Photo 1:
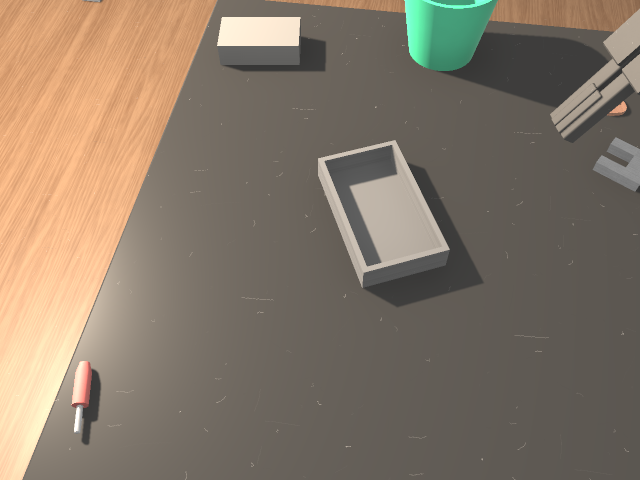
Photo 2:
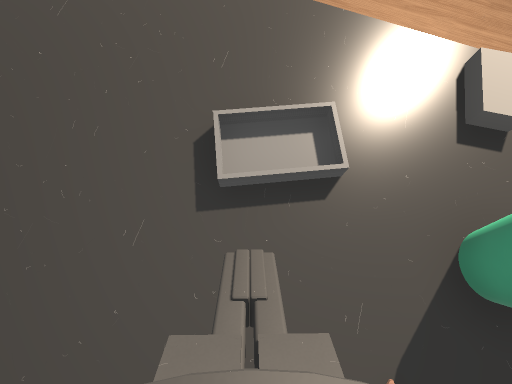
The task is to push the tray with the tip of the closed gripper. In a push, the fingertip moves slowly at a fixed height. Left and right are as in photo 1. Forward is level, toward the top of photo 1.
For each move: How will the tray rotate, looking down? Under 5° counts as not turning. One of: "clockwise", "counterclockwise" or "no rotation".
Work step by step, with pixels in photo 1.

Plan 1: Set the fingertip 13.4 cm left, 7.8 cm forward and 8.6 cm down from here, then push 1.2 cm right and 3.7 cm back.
Center of mass: (379, 212)
Path: (346, 135) to (363, 170)
Looking along the push, its line passes 0.1 cm left of the center of mass.
That leaves almost no lever to turn it.
Answer: no rotation
